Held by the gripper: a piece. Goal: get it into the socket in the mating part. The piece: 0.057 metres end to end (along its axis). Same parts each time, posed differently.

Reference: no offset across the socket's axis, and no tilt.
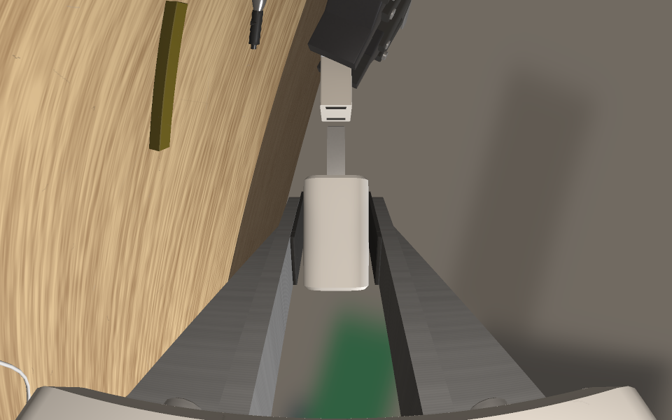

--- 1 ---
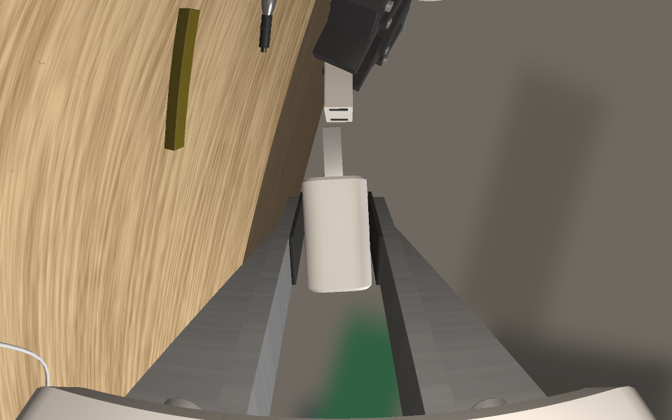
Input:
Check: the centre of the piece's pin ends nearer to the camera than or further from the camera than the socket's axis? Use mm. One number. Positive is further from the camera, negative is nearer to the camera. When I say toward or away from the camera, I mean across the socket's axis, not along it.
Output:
-14.8
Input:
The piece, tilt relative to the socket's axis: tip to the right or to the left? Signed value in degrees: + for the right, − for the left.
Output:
-3.0
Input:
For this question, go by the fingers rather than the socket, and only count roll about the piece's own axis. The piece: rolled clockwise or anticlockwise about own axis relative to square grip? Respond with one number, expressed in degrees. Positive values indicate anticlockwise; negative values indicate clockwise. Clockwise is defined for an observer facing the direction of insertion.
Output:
-0.1
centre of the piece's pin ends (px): [331, 131]
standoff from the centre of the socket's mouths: 11.5 mm

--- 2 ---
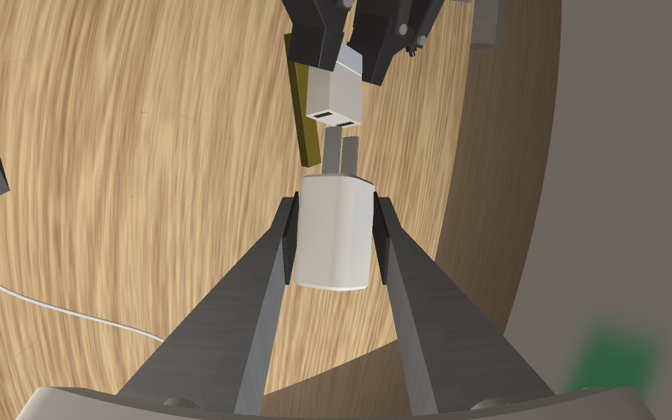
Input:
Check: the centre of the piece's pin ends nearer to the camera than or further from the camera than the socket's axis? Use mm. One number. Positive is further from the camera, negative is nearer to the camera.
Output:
+4.5
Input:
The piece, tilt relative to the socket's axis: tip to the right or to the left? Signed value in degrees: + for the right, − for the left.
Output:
+2.5
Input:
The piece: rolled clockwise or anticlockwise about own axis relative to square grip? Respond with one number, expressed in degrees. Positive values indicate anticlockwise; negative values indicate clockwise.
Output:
+31.7
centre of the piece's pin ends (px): [342, 132]
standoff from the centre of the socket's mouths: 3.2 mm

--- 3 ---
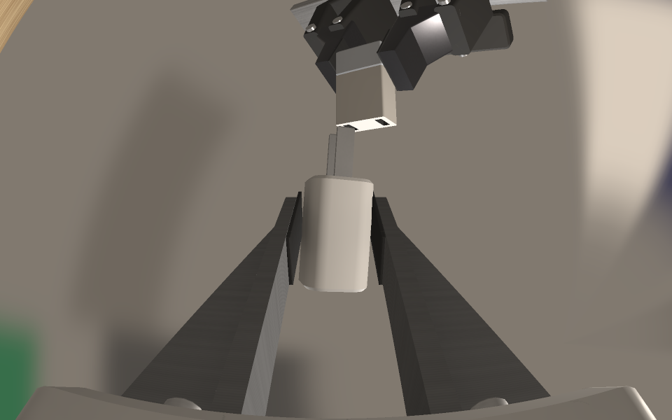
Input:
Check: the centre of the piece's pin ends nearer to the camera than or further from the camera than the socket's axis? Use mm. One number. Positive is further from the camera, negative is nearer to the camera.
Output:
+5.3
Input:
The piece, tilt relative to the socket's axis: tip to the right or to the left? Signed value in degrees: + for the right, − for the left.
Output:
+3.8
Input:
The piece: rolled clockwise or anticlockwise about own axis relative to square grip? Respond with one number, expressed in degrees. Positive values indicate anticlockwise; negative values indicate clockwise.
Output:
-13.7
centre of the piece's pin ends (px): [341, 131]
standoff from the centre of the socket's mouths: 0.7 mm

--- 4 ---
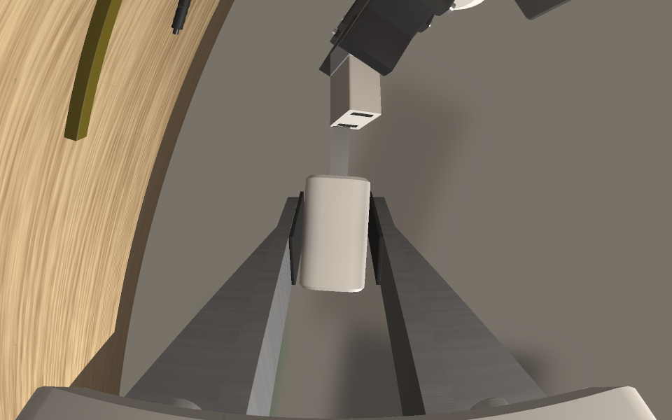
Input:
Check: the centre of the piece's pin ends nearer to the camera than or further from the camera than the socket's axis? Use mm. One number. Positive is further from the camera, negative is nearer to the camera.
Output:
+11.7
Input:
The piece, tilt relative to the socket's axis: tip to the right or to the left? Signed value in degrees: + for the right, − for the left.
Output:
+3.5
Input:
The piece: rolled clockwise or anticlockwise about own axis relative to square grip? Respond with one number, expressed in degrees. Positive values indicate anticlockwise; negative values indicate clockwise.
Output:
0.0
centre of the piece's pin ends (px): [341, 131]
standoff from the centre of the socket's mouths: 0.4 mm

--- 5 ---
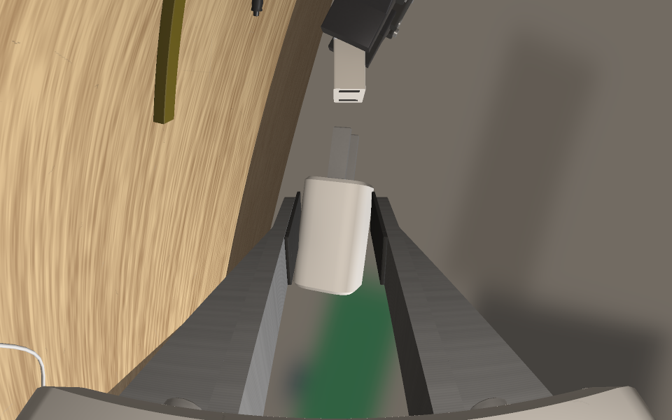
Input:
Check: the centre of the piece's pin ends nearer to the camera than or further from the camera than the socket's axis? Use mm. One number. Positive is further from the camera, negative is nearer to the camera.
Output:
-2.0
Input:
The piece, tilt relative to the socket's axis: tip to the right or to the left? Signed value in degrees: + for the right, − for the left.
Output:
+6.9
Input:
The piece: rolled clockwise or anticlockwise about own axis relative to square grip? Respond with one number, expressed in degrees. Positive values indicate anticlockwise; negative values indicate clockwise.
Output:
+15.4
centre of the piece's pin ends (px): [346, 130]
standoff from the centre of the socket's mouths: 13.9 mm

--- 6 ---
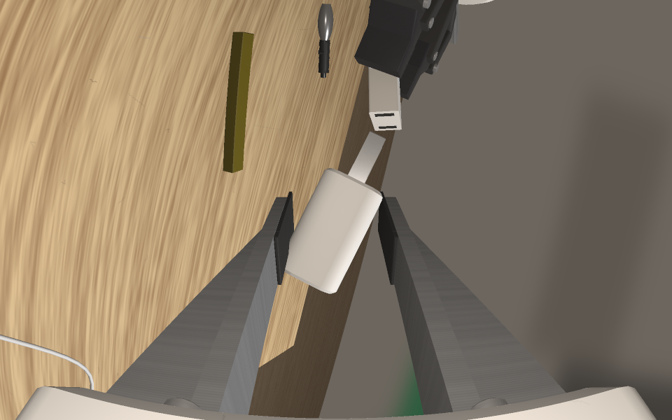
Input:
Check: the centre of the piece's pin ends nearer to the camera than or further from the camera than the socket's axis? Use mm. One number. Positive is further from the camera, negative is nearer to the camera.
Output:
-7.3
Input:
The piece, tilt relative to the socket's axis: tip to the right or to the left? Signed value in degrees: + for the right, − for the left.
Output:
+26.0
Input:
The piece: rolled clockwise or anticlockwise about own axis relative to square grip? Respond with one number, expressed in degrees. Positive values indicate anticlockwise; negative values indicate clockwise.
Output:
+1.6
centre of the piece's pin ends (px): [376, 139]
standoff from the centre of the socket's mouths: 10.4 mm

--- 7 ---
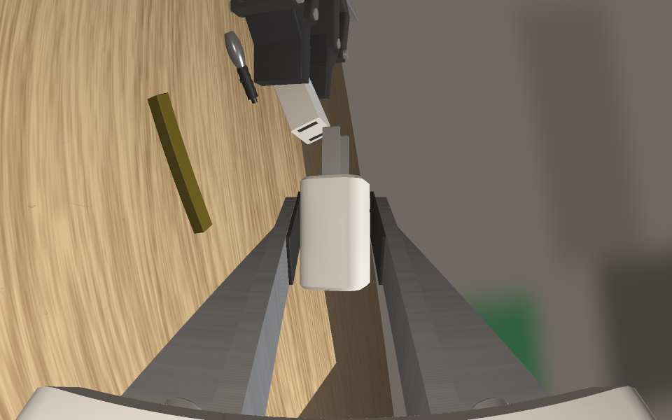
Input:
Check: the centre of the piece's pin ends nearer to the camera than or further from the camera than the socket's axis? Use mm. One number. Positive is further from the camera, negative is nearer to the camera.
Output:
+2.2
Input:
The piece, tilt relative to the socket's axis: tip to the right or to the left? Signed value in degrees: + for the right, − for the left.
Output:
+22.1
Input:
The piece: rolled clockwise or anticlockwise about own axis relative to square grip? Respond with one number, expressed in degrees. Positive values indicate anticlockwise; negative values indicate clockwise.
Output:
+15.7
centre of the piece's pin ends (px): [336, 131]
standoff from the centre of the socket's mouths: 2.6 mm
